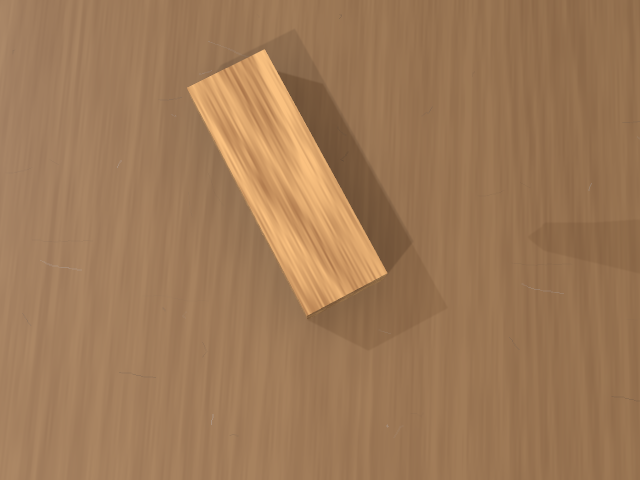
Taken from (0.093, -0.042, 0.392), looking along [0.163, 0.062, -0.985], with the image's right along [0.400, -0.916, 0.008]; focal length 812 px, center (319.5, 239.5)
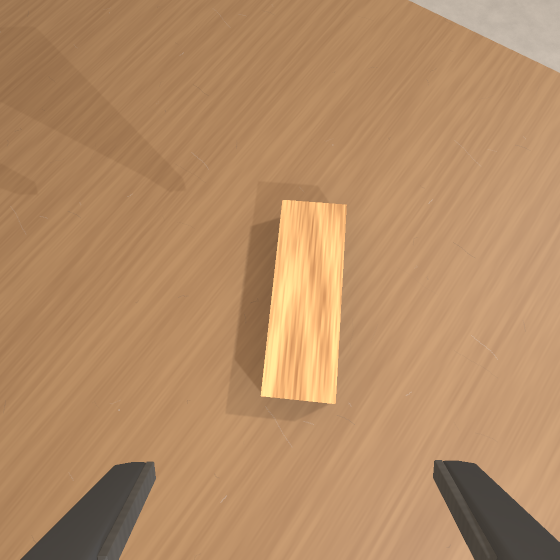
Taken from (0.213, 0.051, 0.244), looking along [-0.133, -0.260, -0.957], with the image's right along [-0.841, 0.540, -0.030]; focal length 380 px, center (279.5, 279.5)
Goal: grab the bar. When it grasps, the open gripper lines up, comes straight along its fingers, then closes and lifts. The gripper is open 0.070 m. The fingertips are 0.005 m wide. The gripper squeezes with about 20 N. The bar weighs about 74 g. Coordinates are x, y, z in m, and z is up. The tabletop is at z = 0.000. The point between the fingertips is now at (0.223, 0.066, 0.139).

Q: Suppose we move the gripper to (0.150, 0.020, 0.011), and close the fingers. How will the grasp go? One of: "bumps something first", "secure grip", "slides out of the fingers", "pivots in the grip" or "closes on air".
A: bumps something first

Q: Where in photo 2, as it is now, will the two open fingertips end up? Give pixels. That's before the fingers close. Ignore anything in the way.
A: (293, 297) and (404, 295)
